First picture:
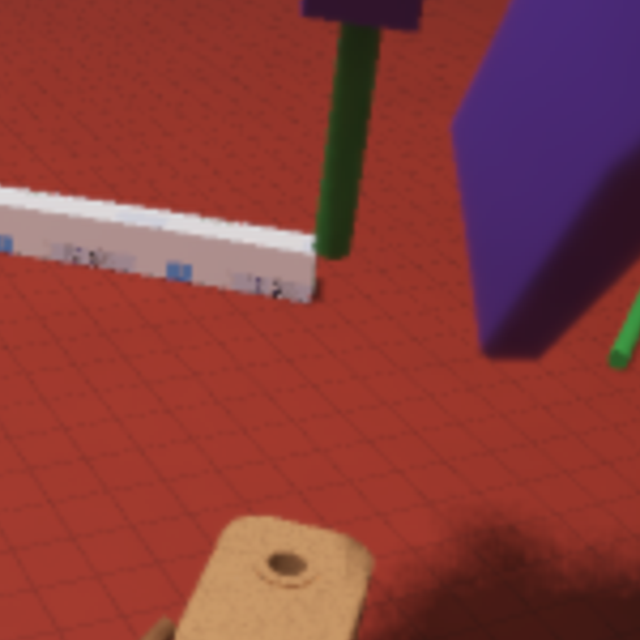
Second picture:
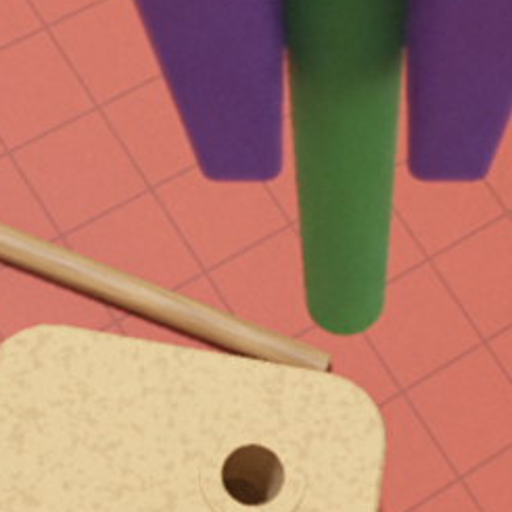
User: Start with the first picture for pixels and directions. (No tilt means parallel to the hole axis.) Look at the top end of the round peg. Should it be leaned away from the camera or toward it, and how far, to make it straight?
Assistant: Away from the camera, 10 degrees
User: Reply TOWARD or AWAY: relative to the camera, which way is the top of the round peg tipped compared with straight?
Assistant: TOWARD
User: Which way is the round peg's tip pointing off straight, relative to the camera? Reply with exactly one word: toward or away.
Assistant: away
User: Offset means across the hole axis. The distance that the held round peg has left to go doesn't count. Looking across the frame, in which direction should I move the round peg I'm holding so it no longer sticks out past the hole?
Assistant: To the right.
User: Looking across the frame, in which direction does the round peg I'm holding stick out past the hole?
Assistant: To the left.
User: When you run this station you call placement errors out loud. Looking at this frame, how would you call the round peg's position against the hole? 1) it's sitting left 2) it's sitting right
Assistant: 1
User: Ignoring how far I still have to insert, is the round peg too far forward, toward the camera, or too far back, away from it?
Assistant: It's too far forward.
